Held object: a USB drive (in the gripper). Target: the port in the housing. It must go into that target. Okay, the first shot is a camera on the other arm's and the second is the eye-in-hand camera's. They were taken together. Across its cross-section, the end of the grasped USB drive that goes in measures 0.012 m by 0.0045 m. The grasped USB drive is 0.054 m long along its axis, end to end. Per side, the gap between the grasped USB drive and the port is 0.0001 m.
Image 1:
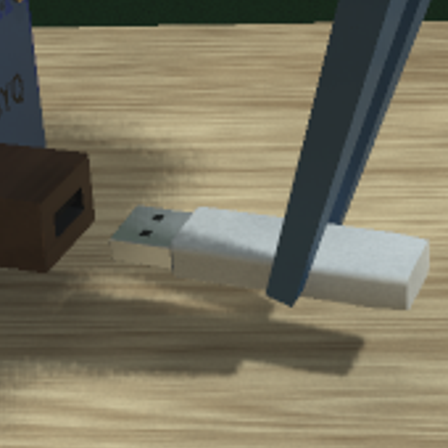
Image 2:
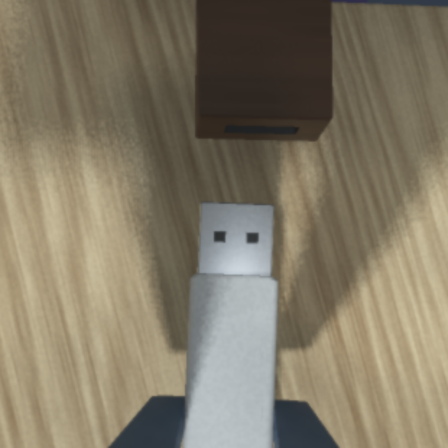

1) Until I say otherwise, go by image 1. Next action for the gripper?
Swing the USB drive's rear end 2° further from the camera, pivoting on its tip. Turn it 5° clockwise, as seen from its rear end. Move the USB drive 2.2 mm toward the top of the picture and 3.3 mm further from the camera. Then push it straight in.
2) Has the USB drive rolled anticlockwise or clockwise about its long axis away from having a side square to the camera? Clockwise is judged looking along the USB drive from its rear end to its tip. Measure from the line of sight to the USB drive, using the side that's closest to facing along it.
anticlockwise
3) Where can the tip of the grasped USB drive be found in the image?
[124, 232]
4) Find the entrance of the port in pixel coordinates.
[69, 212]
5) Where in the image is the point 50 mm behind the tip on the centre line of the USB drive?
[395, 271]
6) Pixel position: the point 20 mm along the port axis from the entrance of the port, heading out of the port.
[170, 225]
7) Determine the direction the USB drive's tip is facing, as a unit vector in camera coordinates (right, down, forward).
[-0.92, -0.19, 0.34]
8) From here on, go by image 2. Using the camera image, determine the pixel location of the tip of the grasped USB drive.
[237, 205]
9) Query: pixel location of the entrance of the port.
[261, 129]
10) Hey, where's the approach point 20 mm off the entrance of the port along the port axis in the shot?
[262, 249]
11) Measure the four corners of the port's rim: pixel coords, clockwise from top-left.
[225, 125], [300, 126], [295, 134], [223, 132]
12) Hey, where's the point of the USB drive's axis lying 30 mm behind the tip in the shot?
[230, 388]
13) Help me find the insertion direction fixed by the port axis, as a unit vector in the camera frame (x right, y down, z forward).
[0.00, -0.99, 0.10]
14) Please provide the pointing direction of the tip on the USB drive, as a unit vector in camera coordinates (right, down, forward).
[0.04, -0.99, 0.11]
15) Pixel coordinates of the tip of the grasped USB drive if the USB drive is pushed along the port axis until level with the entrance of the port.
[237, 129]
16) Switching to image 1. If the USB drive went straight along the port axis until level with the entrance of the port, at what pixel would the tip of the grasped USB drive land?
[60, 224]
